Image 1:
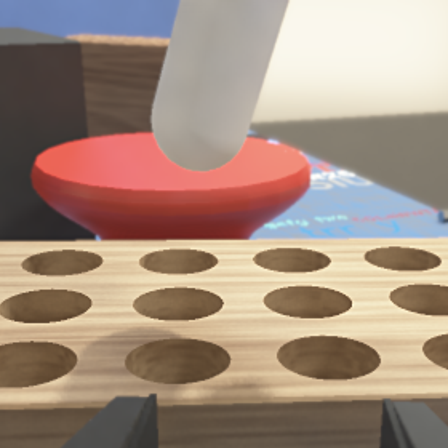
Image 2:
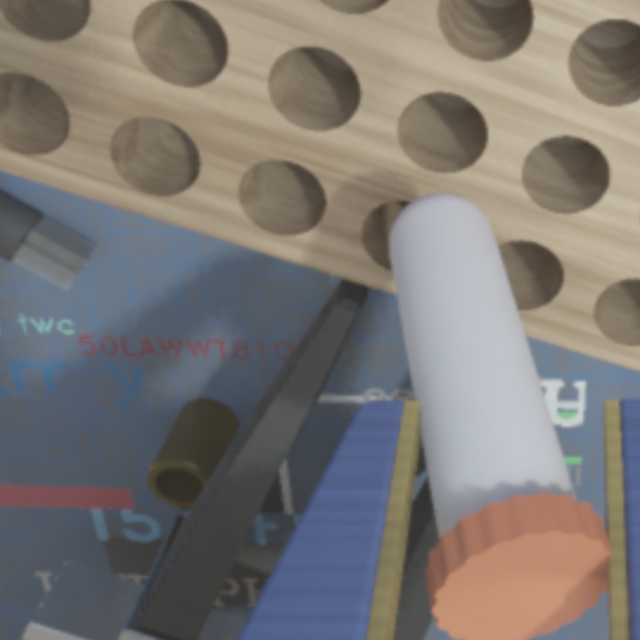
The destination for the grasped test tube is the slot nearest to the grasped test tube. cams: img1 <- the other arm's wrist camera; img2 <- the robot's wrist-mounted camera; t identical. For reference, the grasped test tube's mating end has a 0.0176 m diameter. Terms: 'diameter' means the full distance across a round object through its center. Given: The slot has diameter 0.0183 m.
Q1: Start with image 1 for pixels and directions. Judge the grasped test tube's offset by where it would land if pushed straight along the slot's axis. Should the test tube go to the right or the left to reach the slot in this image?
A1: The left
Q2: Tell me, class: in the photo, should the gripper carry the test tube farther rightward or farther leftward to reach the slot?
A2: It should carry it farther leftward.
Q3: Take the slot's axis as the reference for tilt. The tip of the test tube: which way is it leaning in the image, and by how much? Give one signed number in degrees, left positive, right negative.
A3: 17.3°
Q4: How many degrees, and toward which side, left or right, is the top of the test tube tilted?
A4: 17.3 degrees, right
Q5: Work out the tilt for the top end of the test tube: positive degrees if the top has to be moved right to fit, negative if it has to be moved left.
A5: -17.3°
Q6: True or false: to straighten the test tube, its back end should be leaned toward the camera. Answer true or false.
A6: false
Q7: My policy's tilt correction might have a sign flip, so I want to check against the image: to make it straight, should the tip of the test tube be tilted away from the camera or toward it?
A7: The tip should be tilted toward the camera.
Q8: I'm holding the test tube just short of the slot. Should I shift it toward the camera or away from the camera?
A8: I should shift it away from the camera.
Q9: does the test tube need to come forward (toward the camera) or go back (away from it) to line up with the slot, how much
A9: back, 1.3 mm
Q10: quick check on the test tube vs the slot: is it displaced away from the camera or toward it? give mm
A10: toward the camera, 1.3 mm
